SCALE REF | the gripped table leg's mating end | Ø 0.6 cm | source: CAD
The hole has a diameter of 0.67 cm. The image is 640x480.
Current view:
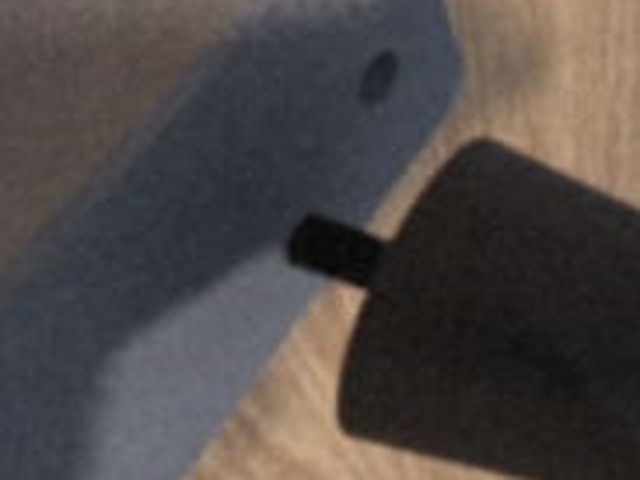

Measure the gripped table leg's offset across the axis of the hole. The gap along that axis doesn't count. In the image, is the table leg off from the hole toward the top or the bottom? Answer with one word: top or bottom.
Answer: bottom

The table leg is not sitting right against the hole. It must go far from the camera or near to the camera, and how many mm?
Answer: Far from the camera, by 4.7 mm.

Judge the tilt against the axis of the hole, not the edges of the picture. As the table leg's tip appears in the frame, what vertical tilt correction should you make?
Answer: Tip tilted up

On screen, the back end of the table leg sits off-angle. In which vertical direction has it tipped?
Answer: Up

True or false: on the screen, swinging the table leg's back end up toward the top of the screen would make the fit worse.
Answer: True

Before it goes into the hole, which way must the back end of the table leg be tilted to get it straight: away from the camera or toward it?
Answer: The back end must be tilted 4.4° toward the camera.

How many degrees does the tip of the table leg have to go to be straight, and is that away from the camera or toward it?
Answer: 4.4°, away from the camera

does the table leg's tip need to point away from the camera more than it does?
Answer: yes
